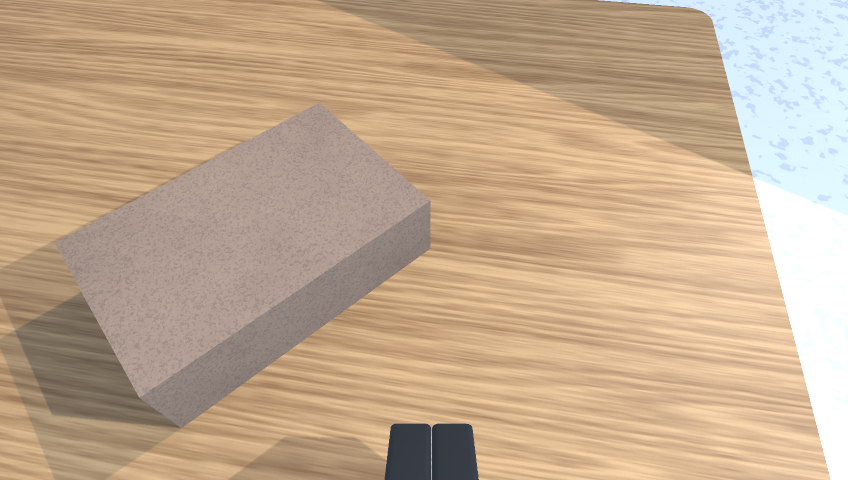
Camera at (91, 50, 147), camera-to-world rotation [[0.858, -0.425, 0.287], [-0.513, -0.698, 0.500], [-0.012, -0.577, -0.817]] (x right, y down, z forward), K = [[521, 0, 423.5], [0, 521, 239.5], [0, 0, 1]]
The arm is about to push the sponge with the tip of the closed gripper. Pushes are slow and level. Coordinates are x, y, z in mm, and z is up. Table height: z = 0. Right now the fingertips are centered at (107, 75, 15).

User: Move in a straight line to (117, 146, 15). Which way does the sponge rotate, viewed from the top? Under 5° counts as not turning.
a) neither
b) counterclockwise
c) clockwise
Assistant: b

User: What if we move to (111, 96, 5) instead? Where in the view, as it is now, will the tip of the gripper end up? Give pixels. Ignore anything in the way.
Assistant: (406, 389)

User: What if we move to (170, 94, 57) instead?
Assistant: (628, 187)
